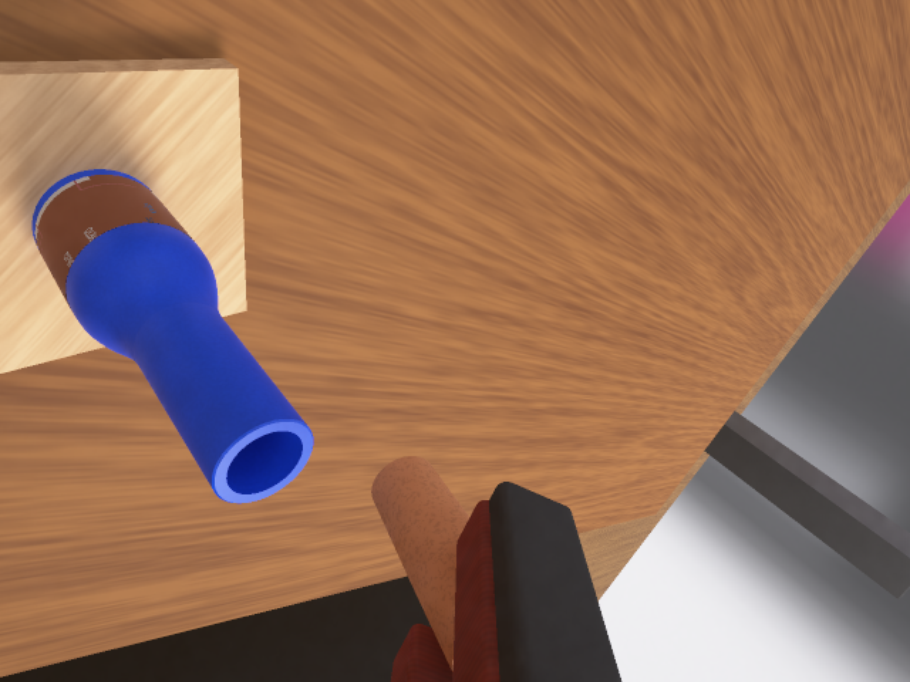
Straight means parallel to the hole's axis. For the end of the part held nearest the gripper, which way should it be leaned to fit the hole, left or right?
right
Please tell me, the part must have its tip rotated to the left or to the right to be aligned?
To the left.
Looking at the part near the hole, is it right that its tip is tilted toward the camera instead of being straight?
No
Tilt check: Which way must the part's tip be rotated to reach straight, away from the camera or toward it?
The tip must be rotated 17° toward the camera.
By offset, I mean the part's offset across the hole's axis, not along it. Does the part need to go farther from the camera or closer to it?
Closer to the camera, by 18.0 mm.
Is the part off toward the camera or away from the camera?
away from the camera
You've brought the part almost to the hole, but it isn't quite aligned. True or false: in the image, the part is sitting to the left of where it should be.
False
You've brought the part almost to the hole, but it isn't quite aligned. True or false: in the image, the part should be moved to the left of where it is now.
True
